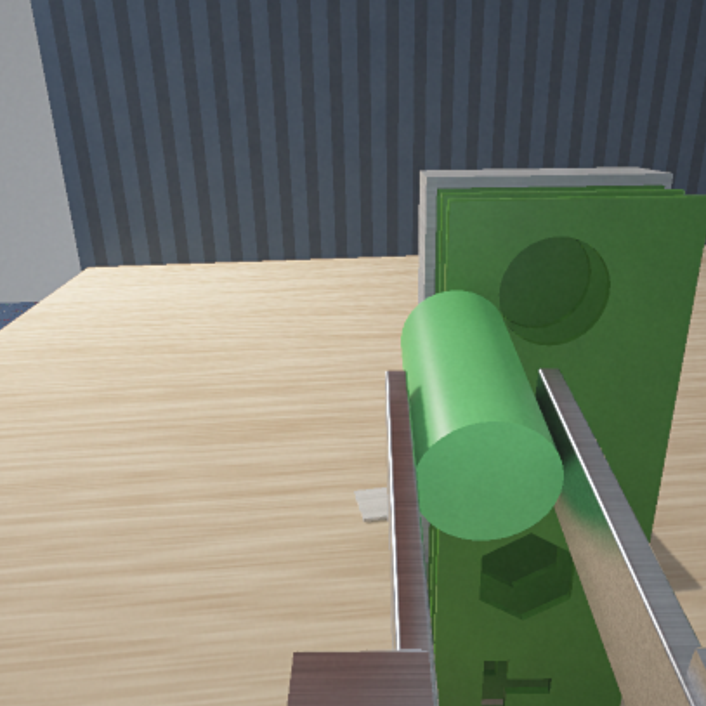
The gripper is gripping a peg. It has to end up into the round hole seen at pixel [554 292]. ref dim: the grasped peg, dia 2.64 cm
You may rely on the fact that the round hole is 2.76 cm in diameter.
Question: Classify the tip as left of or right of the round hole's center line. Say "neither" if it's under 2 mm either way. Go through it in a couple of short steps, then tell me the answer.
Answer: Tip at [453, 340], round hole at [554, 292]
Gap along the axis ≈ 4.0 mm
Pushed straight in, it lands at [451, 335]
Its miss has a component of 99.5 px left
Scale that way ≈ 3.95 px/mm
Offset = 99.5 / 3.95 = 25.2 mm
Final answer: Left

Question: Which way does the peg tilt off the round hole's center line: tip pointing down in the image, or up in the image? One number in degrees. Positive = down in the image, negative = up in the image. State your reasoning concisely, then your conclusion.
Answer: Tip at [453, 340]
50 mm back along its center line: [481, 457]
If it were straight, that would be at [483, 423]
The difference has a component of 35.4 px down in the image
At about 4.9 px/mm, that's 35.4 / 4.9 = 7.2 mm
Its back end leans asin(7.2 / 50) = 8° that way, so its tip points up in the image
Final answer: -8

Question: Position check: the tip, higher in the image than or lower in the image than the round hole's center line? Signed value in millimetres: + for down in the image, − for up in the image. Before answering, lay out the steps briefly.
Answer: Tip at [453, 340], round hole at [554, 292]
Gap along the axis ≈ 4.0 mm
Pushed straight in, it lands at [451, 335]
Its miss has a component of 42.7 px down in the image
Scale that way ≈ 3.86 px/mm
Offset = 42.7 / 3.86 = 11.1 mm
Final answer: 11.1
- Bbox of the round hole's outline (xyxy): [499, 237, 610, 345]
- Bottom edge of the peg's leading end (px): [449, 385]
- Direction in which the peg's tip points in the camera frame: [0.00, -0.52, 0.85]
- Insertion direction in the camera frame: [0.00, -0.40, 0.92]
